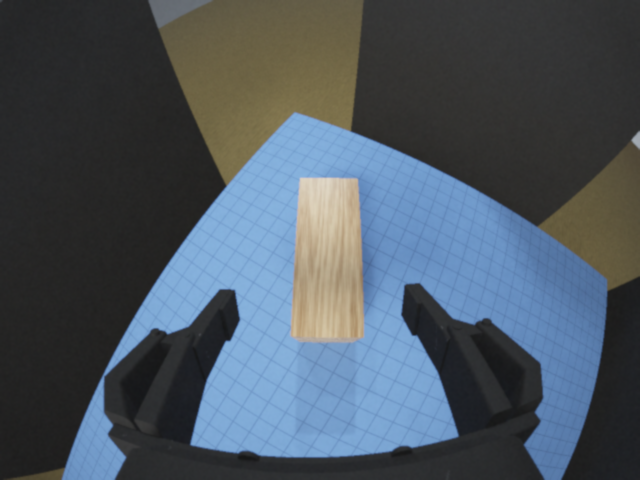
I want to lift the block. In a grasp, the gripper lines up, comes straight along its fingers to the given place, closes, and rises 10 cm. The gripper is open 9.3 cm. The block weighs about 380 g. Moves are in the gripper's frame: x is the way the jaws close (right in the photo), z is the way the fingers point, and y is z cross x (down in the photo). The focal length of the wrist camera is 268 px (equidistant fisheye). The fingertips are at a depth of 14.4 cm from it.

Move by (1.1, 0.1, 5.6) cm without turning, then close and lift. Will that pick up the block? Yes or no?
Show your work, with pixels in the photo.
Open fingertips: (271, 269) and (394, 265)
Their height above the table: 9.4 cm
Way in: clear.
Between the pads: nothing. They close 0.6 cm short of it.
Answer: No

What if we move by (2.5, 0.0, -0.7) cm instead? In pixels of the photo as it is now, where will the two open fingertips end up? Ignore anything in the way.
(279, 311) and (445, 301)

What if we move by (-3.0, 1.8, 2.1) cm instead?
(209, 312) and (346, 312)

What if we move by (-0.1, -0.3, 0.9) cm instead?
(240, 294) and (397, 289)

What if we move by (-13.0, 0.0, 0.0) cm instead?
(84, 294) and (181, 302)

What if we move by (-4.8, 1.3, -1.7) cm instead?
(158, 334) and (317, 342)

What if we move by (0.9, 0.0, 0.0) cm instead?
(253, 305) and (417, 298)

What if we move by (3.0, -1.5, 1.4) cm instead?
(290, 270) and (442, 263)

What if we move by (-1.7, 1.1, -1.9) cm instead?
(203, 338) and (379, 337)
